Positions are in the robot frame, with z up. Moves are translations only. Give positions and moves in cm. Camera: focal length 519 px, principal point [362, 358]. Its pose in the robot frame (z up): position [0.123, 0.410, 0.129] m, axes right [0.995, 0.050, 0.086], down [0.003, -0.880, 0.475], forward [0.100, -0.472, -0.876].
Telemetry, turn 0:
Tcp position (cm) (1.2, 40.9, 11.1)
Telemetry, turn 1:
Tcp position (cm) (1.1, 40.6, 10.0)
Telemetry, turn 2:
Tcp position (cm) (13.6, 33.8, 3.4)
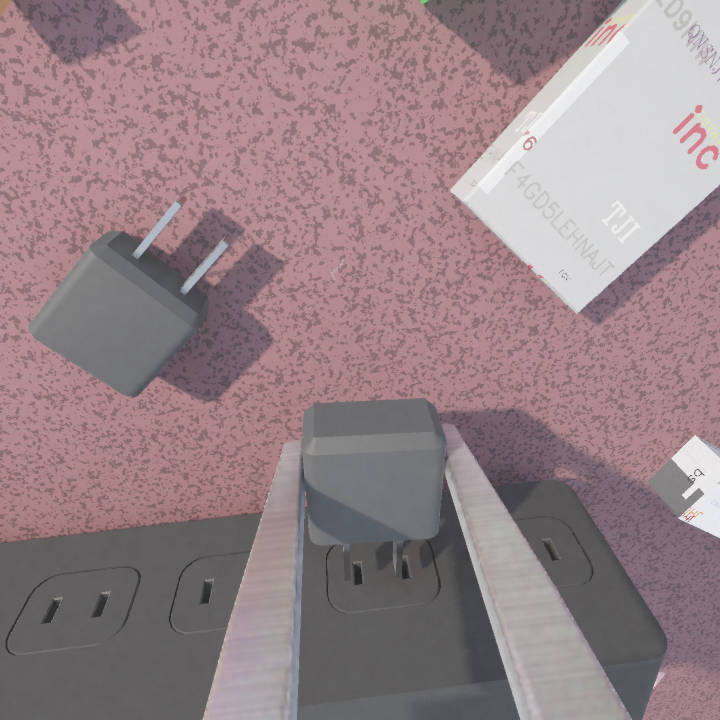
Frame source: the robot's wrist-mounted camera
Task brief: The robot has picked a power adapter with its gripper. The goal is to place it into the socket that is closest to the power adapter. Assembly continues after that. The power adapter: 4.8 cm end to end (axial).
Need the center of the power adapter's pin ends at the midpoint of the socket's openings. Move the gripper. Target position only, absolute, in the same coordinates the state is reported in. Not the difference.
(14.0, 33.1, 2.9)

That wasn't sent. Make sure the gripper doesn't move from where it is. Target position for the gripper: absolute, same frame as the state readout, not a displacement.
(13.6, 33.8, 3.4)
